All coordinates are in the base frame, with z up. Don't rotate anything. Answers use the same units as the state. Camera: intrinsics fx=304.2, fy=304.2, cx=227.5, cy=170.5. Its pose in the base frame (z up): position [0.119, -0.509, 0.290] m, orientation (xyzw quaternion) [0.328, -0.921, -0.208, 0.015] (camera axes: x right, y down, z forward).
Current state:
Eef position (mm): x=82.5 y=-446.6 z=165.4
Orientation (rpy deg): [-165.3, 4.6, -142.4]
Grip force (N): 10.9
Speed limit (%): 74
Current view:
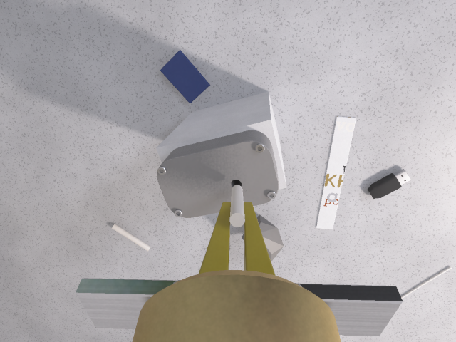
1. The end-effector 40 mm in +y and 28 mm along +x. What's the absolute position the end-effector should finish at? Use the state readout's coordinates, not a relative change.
x=110.5 y=-406.6 z=165.4
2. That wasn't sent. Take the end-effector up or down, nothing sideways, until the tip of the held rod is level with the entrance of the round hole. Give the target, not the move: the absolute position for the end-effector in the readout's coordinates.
x=82.5 y=-446.6 z=159.1
